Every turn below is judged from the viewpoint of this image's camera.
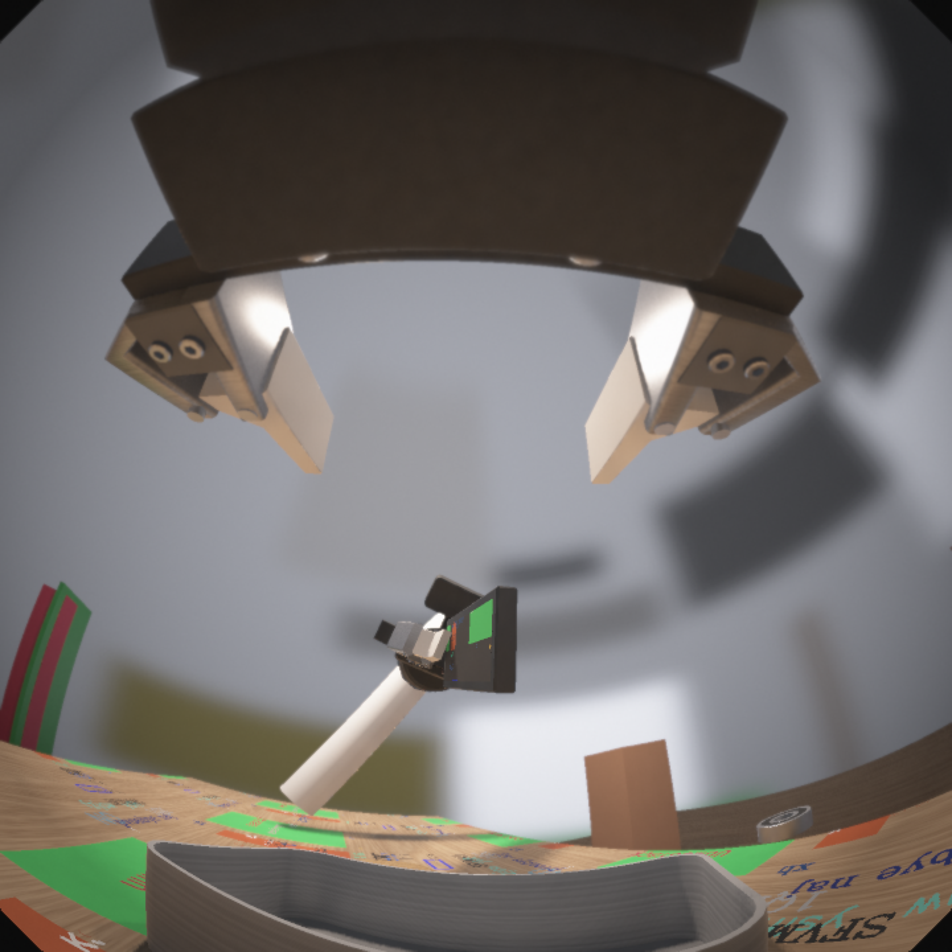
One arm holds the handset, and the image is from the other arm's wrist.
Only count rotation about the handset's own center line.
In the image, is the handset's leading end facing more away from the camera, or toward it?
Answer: Toward

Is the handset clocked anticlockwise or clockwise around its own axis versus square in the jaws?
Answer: Anticlockwise
